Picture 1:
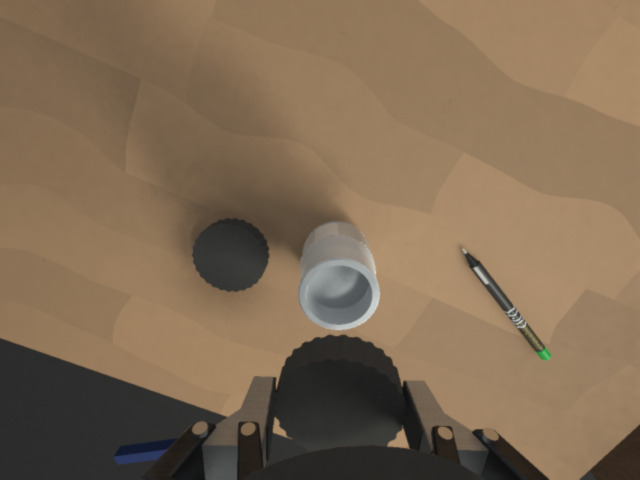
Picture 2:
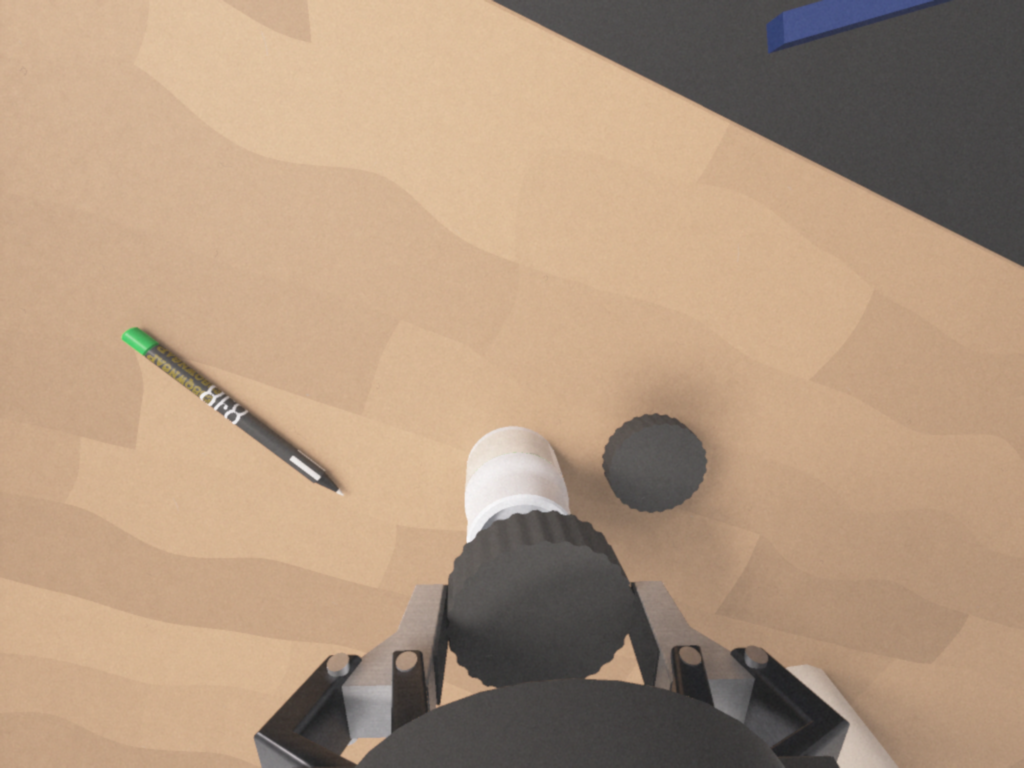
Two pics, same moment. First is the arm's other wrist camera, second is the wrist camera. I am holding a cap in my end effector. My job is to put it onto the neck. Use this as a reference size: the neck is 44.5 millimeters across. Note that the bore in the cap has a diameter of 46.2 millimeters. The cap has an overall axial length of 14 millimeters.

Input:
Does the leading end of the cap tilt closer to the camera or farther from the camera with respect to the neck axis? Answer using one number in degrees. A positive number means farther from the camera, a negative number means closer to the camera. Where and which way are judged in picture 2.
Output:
0
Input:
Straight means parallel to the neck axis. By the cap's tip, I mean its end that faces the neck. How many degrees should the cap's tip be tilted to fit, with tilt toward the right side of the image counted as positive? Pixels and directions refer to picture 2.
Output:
3°
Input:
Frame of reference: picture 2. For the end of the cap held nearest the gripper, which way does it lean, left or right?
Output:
right
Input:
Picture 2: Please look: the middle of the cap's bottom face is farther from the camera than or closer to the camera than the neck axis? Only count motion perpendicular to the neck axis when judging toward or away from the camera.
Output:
closer
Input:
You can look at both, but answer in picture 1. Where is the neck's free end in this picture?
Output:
(338, 296)
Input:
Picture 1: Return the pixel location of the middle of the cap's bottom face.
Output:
(339, 384)
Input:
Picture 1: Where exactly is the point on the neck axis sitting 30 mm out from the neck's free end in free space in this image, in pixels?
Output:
(340, 329)
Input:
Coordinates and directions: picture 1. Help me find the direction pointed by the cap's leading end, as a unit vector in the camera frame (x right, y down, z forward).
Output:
[0.08, -0.35, 0.94]
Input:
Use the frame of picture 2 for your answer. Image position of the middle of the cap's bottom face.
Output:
(534, 584)
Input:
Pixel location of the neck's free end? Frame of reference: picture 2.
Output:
(522, 543)
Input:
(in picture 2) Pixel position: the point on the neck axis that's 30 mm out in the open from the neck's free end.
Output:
(530, 601)
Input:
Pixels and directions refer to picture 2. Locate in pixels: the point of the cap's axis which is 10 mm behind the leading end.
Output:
(540, 610)
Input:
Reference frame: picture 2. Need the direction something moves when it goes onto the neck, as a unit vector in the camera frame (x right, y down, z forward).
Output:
[-0.07, -0.31, 0.95]
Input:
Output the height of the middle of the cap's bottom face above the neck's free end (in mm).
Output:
42.8 mm
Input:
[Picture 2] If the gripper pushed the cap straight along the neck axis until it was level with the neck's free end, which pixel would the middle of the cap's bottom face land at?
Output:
(521, 503)
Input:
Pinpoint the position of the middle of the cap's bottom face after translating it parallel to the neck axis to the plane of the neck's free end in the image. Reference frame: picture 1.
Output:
(336, 325)
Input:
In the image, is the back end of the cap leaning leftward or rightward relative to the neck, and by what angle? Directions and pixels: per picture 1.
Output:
Leftward, 3°
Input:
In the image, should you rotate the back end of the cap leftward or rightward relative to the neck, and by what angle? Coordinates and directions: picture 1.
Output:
Rightward, 3°
